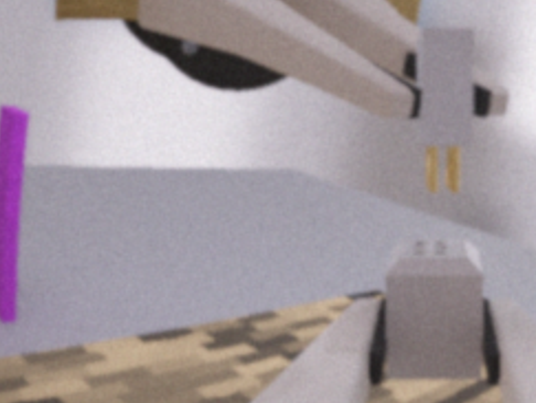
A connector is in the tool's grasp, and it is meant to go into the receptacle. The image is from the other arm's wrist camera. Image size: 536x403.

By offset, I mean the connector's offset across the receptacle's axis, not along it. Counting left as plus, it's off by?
-2 mm

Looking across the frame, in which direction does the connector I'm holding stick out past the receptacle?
To the right.

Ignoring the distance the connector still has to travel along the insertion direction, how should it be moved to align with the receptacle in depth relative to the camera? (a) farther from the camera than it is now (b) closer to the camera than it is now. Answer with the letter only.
b

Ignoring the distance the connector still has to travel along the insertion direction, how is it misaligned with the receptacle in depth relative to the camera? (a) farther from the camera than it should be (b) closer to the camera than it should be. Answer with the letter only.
a
